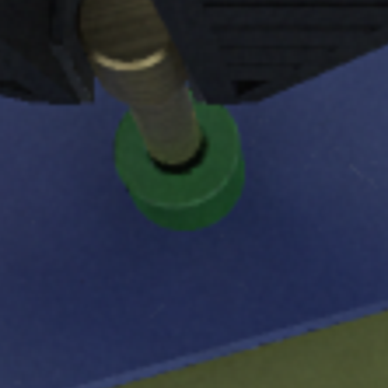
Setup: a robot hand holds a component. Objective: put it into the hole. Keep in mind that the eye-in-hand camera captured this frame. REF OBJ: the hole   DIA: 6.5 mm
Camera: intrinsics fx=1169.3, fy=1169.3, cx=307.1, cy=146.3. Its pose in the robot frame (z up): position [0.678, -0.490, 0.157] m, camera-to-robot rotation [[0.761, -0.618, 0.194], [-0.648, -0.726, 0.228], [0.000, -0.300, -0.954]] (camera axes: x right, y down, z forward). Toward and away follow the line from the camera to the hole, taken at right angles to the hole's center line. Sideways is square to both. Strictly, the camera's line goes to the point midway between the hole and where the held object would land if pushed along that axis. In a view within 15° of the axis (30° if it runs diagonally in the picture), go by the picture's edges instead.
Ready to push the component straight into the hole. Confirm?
Yes. It's lined up and straight, so guide it straight in.
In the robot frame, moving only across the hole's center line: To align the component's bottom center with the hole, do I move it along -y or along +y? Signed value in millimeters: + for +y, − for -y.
0
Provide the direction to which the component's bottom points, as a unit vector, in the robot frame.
[0.00, 0.00, -1.00]
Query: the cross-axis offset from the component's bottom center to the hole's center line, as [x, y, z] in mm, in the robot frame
[0.1, 0.1, 0.0]
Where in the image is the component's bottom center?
[172, 136]
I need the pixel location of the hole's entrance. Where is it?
[176, 145]
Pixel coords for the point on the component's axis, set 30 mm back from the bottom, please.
[133, 30]
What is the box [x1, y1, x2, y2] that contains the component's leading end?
[145, 110, 200, 163]
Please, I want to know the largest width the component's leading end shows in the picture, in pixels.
56 px
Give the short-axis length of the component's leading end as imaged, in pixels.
52 px
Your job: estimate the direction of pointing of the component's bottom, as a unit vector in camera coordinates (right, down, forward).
[0.00, 0.30, 0.96]
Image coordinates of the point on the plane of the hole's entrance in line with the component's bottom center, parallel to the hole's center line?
[176, 146]
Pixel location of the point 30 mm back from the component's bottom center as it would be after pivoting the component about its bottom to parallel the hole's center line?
[134, 29]
